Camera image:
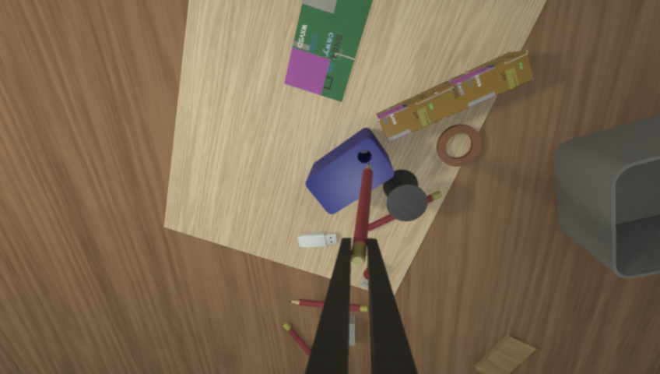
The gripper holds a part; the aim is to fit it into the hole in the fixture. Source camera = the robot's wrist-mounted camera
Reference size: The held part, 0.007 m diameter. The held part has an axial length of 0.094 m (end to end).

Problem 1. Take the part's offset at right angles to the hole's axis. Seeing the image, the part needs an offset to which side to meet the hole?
The left

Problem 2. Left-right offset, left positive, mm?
-2.7 mm

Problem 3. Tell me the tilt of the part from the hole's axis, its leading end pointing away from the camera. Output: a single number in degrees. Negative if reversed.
-10

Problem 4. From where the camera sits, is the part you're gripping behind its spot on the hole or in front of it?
In front

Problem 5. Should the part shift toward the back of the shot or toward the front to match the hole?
Toward the back

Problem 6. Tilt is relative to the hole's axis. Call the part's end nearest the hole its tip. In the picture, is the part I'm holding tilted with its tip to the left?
No

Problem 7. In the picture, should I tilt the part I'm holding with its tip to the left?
Yes
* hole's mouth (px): (364, 156)
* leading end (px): (368, 163)
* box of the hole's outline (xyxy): [357, 149, 371, 163]
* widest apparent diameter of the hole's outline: 14 px
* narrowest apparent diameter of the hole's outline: 14 px
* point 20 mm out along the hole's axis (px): (365, 164)
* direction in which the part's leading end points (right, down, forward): [0.16, -0.54, 0.83]

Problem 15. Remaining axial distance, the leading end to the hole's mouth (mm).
Unclear at this size: about 20 to 45 mm. A closer look would settle it.
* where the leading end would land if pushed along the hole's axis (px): (367, 152)
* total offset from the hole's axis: 3.7 mm
